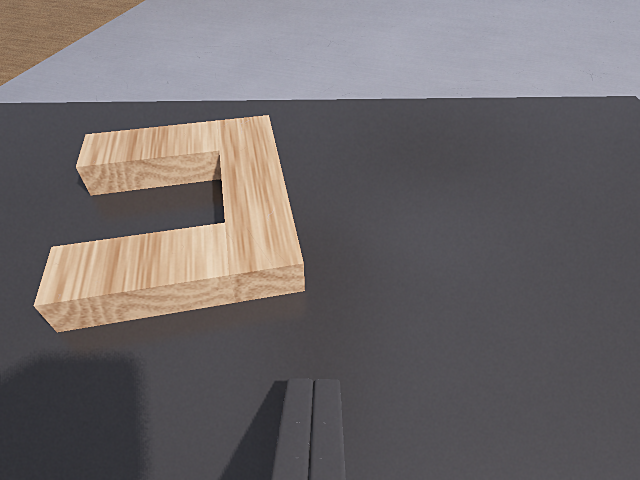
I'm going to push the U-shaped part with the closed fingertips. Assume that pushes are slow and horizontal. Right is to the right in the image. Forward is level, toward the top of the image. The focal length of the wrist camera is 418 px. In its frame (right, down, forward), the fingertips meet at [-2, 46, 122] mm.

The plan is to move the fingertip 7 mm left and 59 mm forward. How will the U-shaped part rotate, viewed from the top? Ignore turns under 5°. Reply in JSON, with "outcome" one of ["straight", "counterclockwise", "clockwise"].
{"outcome": "counterclockwise"}
